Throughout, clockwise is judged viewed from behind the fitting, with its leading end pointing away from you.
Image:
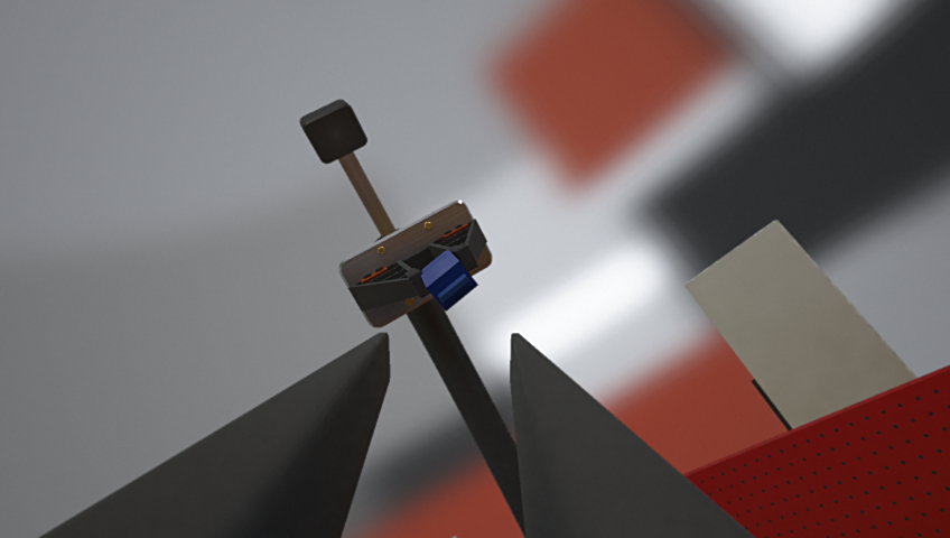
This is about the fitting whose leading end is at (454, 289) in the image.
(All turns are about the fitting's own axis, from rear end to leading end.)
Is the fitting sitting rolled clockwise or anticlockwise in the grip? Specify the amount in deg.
11° clockwise
